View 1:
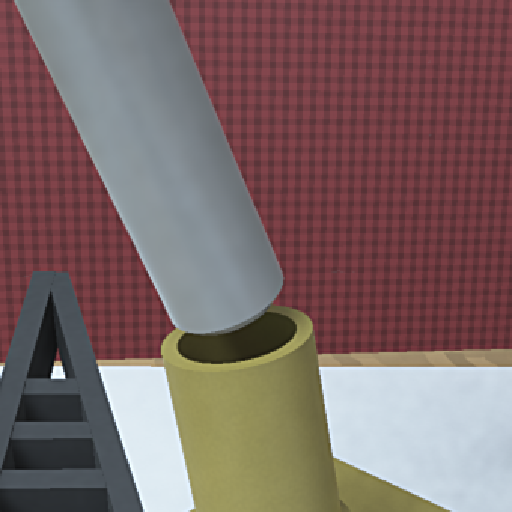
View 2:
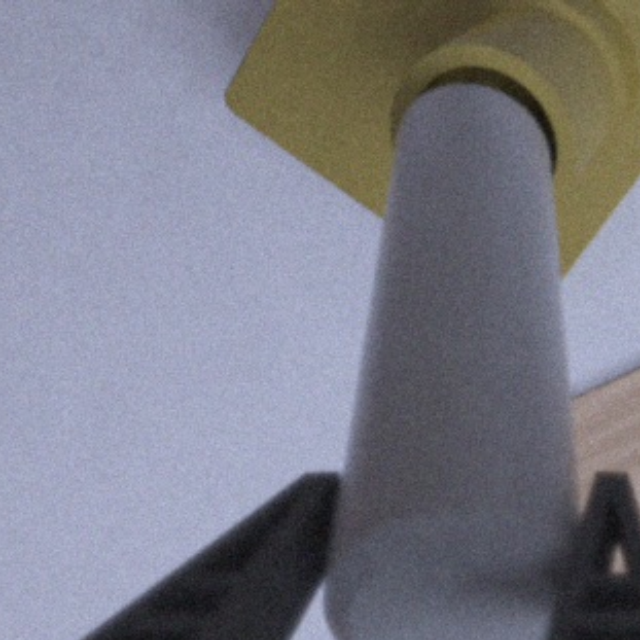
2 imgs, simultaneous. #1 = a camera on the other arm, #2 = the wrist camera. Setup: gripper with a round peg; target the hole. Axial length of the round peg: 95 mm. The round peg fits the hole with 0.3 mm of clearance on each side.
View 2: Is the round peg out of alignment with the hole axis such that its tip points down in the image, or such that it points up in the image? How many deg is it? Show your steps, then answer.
Tip at (474, 152)
50 mm back along its center line: (469, 336)
If it were straight, that would be at (357, 268)
The difference has a component of 77.0 px down in the image
At about 9.32 px/mm, that's 77.0 / 9.32 = 8.3 mm
Its back end leans asin(8.3 / 50) = 10° that way, so its tip points up in the image
=> Up, 10°

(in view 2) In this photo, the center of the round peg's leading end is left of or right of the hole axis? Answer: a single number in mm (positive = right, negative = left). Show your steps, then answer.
Tip at (474, 152), hole at (484, 143)
Gap along the axis ≈ 5.9 mm
Pushed straight in, it lands at (484, 143)
Its miss has a component of 0.1 px right
Scale that way ≈ 6.97 px/mm
Offset = 0.1 / 6.97 = 0.0 mm
=> 0.0

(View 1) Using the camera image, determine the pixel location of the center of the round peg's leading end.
(231, 305)

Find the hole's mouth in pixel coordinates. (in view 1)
(236, 336)

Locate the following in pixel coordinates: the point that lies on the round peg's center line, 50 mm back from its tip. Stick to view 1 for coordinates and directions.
(108, 34)

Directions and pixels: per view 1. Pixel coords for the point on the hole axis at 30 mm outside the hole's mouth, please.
(205, 168)

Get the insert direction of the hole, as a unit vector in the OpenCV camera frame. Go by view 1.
[0.14, 0.89, 0.43]

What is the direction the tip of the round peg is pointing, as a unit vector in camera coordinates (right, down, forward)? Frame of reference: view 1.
[0.32, 0.77, 0.56]

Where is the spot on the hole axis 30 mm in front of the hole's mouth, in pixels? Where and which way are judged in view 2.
(427, 199)

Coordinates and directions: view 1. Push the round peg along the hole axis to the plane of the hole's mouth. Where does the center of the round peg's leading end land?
(236, 336)
